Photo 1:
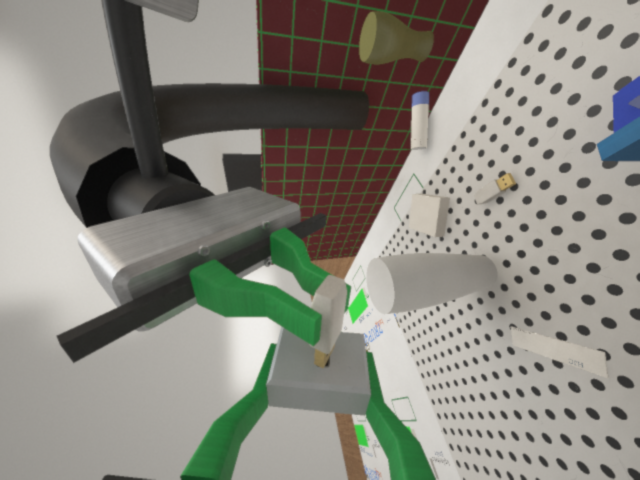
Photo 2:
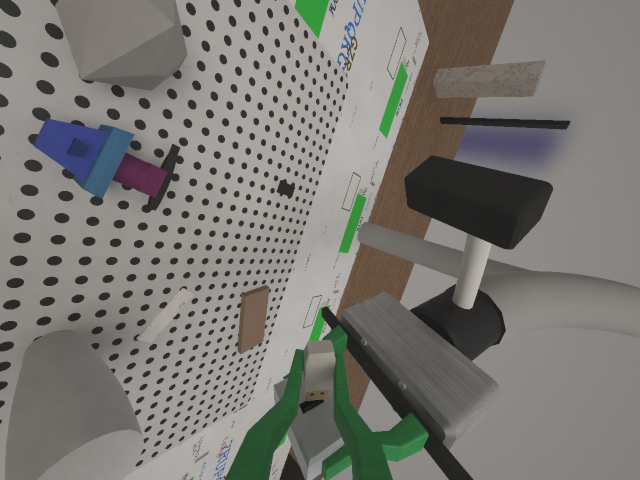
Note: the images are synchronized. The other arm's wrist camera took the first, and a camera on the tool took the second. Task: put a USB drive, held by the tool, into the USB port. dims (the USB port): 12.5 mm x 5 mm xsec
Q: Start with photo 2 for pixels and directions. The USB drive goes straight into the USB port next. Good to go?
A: No. Roll the USB drive 22.7° counterclockwise, as seen from its tail end. Move the USB drive 2 mm left and 2 mm closer to the camera. Then push it straight in.
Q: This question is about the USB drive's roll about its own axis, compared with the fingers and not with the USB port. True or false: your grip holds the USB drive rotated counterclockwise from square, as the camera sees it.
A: True
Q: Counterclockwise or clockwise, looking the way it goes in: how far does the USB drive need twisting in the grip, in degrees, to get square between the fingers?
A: clockwise, 11.2 degrees
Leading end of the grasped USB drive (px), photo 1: [324, 355]
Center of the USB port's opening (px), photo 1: [323, 352]
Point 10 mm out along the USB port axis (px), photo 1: [324, 338]
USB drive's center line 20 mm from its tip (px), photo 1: [327, 323]
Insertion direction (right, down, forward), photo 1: [-0.05, 0.87, 0.50]
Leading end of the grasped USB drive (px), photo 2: [316, 396]
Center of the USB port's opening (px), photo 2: [311, 403]
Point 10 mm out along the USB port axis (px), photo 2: [312, 392]
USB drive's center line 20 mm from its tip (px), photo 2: [318, 372]
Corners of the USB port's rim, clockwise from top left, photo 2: [299, 404], [318, 393], [323, 401], [303, 413]
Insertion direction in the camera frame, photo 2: [-0.06, 0.89, 0.46]
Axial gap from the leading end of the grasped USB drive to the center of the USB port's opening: 3 mm
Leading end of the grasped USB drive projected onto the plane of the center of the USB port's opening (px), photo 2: [315, 399]
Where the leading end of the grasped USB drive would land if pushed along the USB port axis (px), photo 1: [324, 359]
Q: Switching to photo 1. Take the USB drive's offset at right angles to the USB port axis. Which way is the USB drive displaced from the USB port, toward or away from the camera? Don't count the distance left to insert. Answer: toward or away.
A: toward
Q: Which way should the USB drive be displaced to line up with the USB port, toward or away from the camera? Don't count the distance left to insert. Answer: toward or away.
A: away
